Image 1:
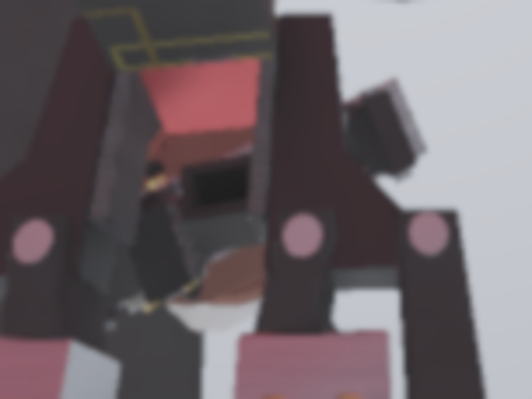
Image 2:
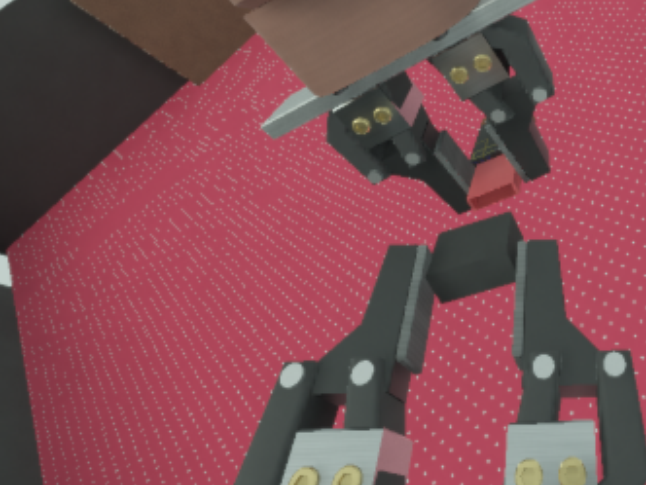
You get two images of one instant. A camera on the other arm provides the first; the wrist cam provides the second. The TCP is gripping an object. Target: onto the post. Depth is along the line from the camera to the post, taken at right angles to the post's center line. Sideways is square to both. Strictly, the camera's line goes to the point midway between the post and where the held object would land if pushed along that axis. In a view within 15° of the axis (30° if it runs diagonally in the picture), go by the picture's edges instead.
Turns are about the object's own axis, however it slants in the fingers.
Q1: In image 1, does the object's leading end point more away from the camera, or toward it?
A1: toward

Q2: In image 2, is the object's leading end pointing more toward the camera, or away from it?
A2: away

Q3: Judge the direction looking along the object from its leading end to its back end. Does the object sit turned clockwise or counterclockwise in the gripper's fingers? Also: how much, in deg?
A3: clockwise, 17°

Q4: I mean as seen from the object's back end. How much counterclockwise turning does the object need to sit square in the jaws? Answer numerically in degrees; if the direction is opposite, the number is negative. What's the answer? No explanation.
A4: -17
